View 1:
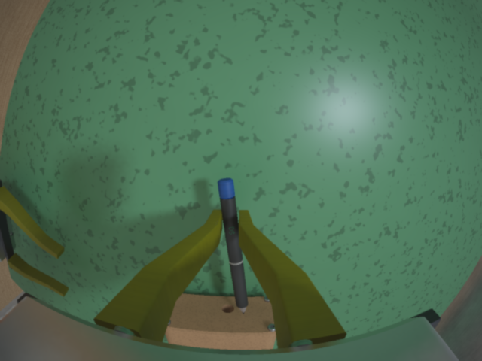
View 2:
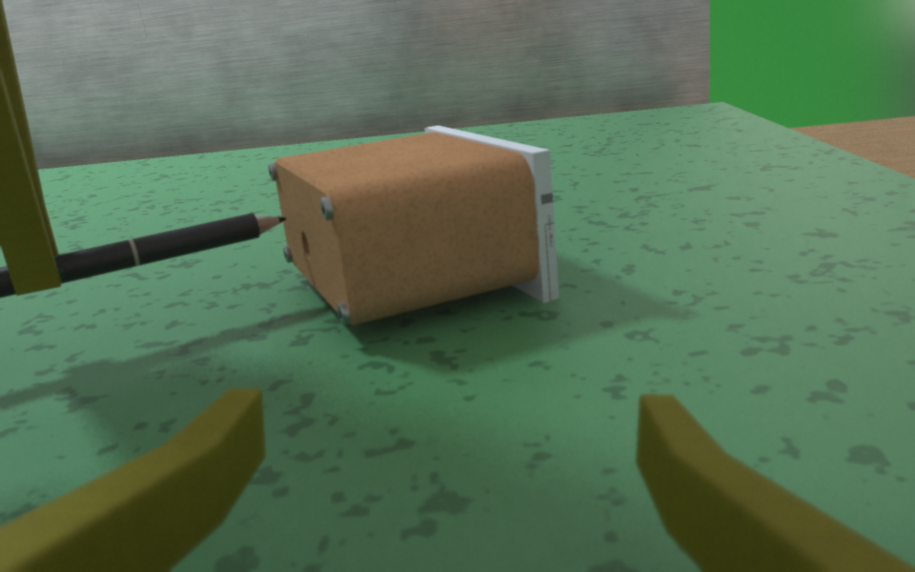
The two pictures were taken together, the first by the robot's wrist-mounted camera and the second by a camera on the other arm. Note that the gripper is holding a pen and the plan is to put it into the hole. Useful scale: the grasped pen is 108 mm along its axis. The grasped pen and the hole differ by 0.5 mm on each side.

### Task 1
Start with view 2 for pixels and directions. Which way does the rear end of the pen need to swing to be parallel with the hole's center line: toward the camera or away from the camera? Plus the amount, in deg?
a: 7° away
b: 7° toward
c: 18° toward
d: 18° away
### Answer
a
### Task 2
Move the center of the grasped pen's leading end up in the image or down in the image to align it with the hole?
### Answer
down
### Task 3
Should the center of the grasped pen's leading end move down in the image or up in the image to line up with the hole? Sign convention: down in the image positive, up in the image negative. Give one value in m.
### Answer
0.0108
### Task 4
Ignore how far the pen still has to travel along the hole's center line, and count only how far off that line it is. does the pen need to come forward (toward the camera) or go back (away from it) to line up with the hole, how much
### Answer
forward, 10.3 mm
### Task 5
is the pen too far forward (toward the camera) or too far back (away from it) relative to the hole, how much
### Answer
too far back, 10.3 mm
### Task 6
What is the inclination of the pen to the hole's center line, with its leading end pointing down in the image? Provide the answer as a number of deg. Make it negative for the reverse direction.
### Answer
-2
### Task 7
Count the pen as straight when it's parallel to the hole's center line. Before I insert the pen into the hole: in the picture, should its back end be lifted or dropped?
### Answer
Lifted
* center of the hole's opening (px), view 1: x=227, y=308
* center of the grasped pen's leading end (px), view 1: x=243, y=313
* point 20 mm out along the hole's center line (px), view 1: x=227, y=291
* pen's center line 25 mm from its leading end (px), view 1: x=240, y=291
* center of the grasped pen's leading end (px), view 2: x=285, y=218
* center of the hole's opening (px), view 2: x=305, y=245
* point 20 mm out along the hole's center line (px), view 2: x=249, y=257
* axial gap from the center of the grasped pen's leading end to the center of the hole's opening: 0.0031 m
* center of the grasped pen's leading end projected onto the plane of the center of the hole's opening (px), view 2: x=293, y=216
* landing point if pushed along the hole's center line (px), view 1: x=243, y=315
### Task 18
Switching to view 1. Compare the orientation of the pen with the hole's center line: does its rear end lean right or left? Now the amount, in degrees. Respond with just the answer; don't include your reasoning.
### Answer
7° left
